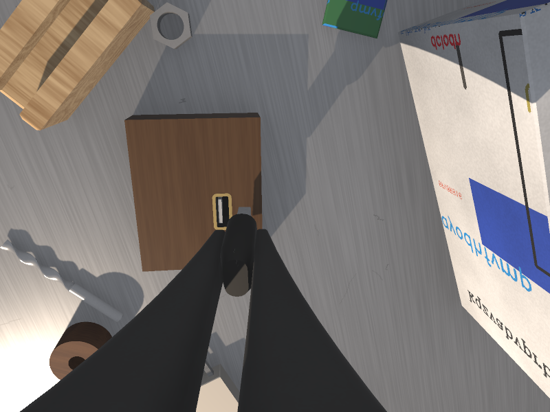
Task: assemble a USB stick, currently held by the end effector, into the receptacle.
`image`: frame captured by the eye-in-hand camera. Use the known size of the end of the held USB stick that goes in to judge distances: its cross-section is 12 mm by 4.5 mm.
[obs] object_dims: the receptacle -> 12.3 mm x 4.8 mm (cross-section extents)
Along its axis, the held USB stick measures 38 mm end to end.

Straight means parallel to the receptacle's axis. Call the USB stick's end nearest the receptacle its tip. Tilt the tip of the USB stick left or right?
Left
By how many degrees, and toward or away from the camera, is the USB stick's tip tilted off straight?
5 degrees, toward the camera.
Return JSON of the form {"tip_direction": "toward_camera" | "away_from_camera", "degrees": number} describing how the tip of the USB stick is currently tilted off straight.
{"tip_direction": "toward_camera", "degrees": 5}
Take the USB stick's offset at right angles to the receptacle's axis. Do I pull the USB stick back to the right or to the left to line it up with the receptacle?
left
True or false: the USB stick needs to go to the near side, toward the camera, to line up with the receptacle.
True
